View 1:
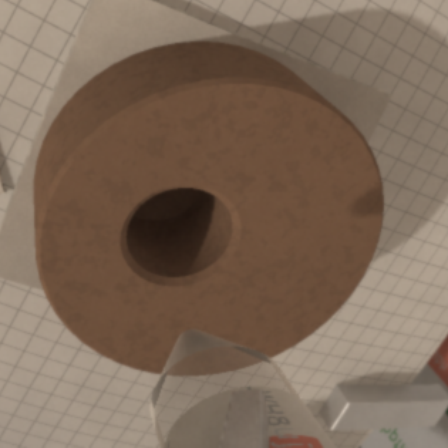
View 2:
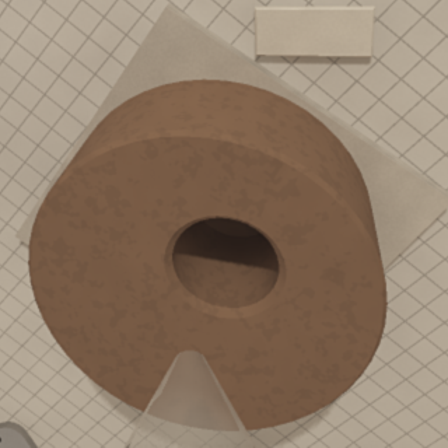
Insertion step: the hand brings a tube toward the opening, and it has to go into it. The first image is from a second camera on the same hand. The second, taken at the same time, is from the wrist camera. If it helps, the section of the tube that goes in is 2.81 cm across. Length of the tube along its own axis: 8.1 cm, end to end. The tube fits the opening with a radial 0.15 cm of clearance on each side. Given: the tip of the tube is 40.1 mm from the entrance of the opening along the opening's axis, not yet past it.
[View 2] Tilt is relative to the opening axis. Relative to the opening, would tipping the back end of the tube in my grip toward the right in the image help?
No
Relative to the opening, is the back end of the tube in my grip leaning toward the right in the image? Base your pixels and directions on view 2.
Yes
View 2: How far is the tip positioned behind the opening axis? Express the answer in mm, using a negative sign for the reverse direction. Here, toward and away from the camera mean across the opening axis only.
-6.8
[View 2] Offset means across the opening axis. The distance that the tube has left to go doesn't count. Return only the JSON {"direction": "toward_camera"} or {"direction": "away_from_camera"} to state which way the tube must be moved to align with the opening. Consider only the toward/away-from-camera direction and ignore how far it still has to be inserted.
{"direction": "away_from_camera"}
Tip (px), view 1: (191, 341)
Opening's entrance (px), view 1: (181, 237)
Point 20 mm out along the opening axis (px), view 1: (199, 277)
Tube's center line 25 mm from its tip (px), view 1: (219, 401)
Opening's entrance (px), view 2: (224, 268)
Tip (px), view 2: (190, 362)
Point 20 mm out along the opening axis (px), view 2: (214, 321)
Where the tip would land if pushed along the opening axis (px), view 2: (215, 246)
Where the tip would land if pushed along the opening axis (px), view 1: (158, 251)
